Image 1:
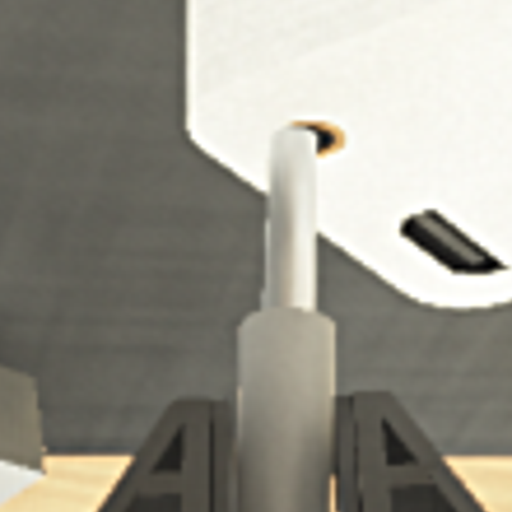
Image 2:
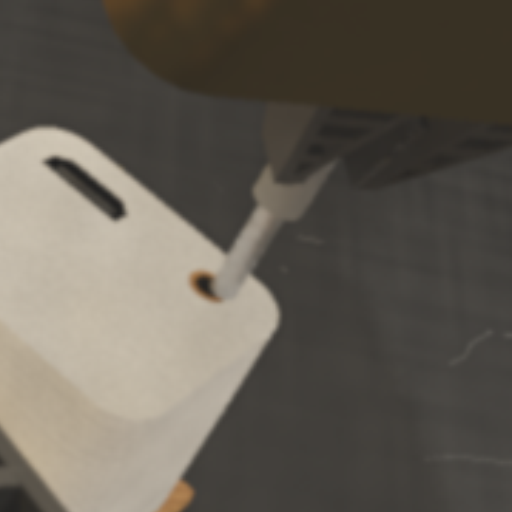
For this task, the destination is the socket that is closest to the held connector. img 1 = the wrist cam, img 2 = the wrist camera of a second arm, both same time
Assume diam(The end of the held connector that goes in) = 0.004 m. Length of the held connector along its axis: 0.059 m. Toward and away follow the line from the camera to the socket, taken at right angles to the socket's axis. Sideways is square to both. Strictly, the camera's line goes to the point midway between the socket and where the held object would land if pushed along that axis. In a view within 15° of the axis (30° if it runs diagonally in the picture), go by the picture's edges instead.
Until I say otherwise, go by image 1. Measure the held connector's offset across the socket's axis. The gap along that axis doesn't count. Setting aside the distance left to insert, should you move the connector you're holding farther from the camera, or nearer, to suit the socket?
Farther
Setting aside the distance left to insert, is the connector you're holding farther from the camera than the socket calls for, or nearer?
Nearer
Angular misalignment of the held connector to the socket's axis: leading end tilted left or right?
right
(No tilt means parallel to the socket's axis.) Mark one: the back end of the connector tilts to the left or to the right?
left
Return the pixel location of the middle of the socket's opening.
(310, 139)
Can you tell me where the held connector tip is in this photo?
(293, 133)
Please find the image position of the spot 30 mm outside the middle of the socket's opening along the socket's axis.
(316, 474)
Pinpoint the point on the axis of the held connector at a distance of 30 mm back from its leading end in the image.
(284, 469)
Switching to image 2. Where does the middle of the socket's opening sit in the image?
(208, 286)
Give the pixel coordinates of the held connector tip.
(221, 292)
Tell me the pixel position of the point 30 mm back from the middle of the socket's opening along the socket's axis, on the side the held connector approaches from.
(298, 127)
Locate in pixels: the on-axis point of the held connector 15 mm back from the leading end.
(268, 216)
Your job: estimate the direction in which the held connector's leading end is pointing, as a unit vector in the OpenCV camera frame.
[-0.29, 0.69, 0.66]
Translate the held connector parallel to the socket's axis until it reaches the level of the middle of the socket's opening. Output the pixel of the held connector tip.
(220, 293)
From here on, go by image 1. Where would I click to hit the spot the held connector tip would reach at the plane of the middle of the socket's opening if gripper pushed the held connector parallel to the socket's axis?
(293, 131)
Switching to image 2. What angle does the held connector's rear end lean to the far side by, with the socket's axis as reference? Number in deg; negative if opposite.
1
